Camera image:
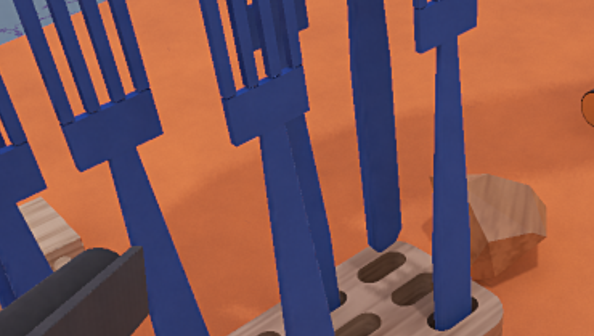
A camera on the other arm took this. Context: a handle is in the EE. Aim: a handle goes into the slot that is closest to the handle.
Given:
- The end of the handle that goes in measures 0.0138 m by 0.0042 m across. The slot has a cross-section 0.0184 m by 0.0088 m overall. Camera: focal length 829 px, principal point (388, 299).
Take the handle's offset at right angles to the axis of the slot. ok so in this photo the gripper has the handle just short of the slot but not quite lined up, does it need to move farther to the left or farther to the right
farther to the left
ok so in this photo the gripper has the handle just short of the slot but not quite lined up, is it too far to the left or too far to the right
too far to the right
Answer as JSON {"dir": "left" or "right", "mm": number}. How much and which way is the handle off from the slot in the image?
{"dir": "right", "mm": 2}
